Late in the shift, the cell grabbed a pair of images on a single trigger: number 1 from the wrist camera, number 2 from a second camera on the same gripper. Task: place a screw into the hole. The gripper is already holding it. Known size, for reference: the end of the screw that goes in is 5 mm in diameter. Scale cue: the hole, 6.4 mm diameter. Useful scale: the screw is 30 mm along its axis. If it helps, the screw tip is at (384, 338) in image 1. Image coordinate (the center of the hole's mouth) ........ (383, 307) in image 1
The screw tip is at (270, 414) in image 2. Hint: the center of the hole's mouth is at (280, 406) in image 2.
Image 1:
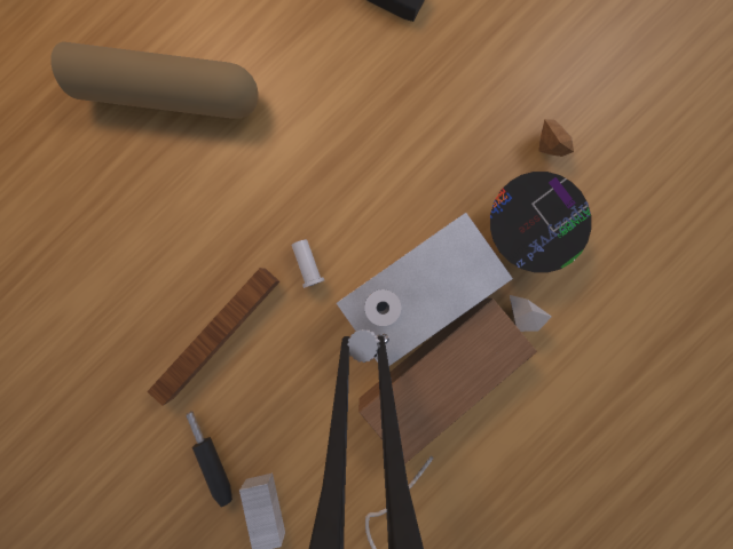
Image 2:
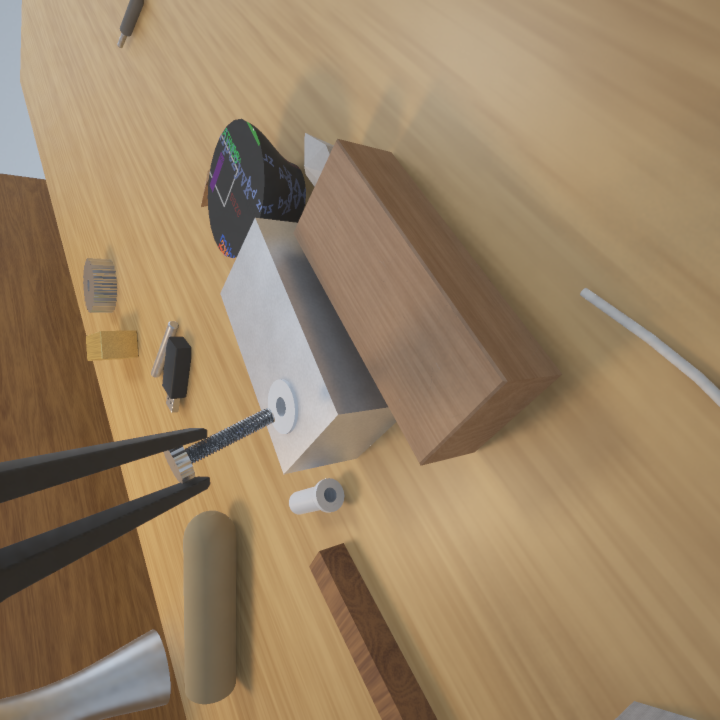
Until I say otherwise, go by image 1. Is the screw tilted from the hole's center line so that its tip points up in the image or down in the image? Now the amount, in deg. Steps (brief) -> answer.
Tip at (384, 338)
30 mm back along its center line: (362, 346)
If it were straight, that would be at (389, 352)
The difference has a component of 5.2 px up in the image
At about 2.71 px/mm, that's 5.2 / 2.71 = 1.9 mm
Its rear end leans asin(1.9 / 30) = 4° that way, so its tip points down in the image
Answer: down, 4°
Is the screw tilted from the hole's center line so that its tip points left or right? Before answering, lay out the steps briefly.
Tip at (384, 338)
30 mm back along its center line: (362, 346)
If it were straight, that would be at (389, 352)
The difference has a component of 26.6 px left
At about 2.7 px/mm, that's 26.6 / 2.7 = 9.9 mm
Its rear end leans asin(9.9 / 30) = 19° that way, so its tip points right
Answer: right
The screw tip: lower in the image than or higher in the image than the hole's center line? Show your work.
Tip at (384, 338), hole at (383, 307)
Gap along the axis ≈ 10.7 mm
Pushed straight in, it lands at (382, 335)
Its miss has a component of 27.4 px down in the image
Scale that way ≈ 2.07 px/mm
Offset = 27.4 / 2.07 = 13.2 mm
Answer: lower
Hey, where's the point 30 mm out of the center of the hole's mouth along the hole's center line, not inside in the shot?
(387, 313)
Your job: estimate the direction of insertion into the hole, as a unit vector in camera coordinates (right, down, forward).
[-0.01, 0.02, 1.00]
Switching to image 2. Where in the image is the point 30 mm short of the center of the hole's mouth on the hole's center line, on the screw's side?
(189, 418)
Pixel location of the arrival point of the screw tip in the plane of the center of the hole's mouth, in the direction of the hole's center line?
(302, 410)
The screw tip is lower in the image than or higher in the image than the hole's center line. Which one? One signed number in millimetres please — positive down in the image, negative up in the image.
+2.1
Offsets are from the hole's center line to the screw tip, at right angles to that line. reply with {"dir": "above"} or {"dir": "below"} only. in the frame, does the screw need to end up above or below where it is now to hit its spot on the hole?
{"dir": "above"}
